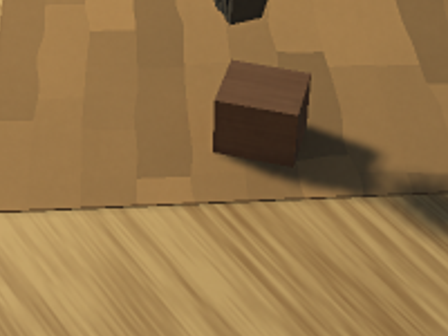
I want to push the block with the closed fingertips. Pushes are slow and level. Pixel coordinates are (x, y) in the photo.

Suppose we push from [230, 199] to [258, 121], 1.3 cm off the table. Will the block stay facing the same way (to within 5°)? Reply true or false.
true
